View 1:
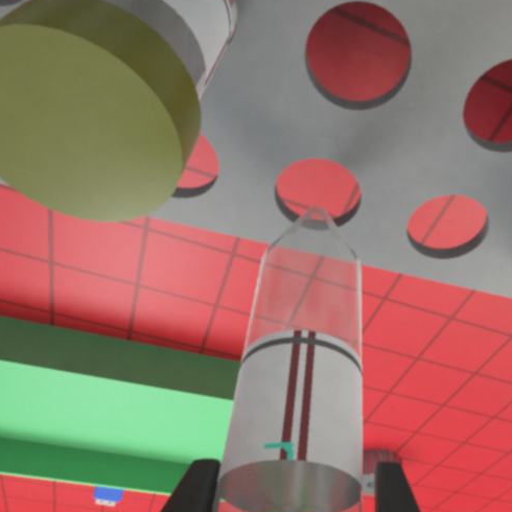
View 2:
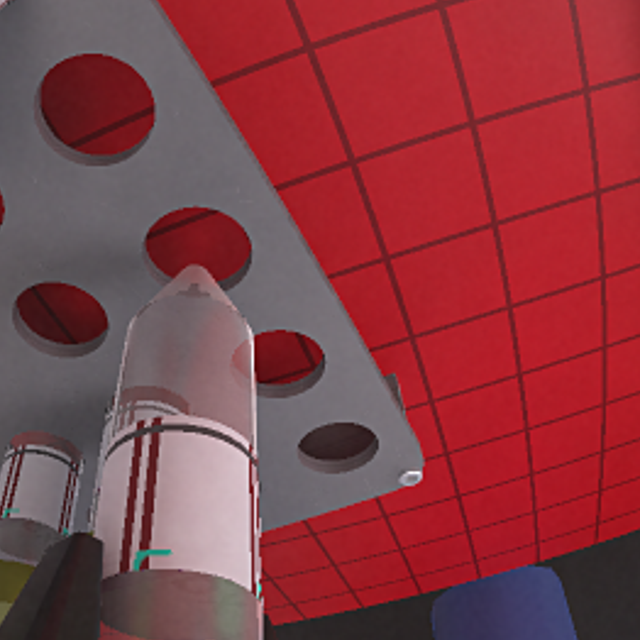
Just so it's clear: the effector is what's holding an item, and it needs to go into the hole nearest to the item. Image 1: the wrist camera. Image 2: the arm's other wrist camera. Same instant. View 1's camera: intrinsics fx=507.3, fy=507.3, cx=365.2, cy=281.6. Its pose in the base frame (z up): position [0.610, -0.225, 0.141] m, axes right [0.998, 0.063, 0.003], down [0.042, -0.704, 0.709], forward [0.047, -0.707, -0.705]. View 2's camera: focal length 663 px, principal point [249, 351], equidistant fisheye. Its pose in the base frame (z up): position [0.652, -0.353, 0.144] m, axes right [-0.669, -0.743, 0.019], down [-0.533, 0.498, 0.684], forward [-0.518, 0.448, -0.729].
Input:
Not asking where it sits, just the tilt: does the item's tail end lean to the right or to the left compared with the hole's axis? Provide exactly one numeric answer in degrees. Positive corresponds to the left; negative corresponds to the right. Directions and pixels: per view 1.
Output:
0
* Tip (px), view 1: [316, 214]
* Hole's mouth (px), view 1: [317, 196]
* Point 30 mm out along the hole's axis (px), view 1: [308, 284]
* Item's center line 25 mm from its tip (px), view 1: [309, 292]
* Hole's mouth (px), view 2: [197, 254]
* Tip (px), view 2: [195, 276]
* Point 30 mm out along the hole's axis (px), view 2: [189, 363]
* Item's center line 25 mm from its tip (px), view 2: [187, 372]
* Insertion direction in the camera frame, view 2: [-0.02, -0.68, 0.73]
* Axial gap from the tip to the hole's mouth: 7 mm
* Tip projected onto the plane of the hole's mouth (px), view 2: [196, 253]
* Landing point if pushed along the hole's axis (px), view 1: [318, 196]
